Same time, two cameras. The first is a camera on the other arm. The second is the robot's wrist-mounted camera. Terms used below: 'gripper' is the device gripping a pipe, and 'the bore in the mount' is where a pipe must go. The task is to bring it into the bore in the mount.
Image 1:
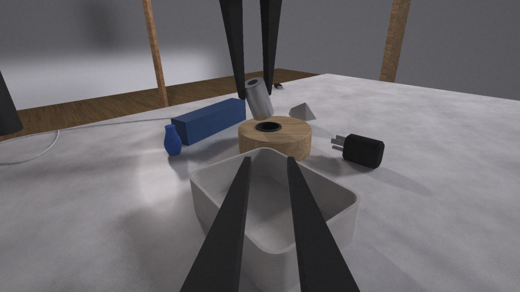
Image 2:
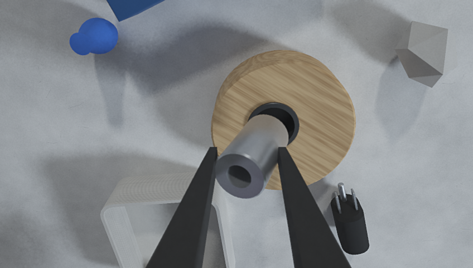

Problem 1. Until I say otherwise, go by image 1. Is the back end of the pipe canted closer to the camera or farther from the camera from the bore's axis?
Closer
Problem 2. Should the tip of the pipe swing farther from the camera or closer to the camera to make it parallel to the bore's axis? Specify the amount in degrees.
12° closer
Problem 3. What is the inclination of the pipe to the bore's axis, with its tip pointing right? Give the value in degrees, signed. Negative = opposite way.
16
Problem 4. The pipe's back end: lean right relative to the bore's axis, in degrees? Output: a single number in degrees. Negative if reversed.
-16
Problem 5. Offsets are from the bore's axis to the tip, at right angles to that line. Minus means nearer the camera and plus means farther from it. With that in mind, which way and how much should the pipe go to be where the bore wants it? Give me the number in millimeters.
+1.1 mm
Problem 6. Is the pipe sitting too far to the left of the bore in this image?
Yes
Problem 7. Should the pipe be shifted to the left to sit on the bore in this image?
No
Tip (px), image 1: [263, 114]
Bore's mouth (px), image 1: [268, 125]
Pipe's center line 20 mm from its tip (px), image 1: [259, 101]
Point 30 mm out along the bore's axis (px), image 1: [268, 103]
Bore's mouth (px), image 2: [273, 127]
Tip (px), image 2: [266, 135]
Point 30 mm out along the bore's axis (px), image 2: [277, 150]
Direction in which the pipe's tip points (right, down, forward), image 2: [0.37, -0.44, 0.82]
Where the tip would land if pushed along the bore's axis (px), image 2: [264, 124]
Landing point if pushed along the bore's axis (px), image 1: [263, 126]
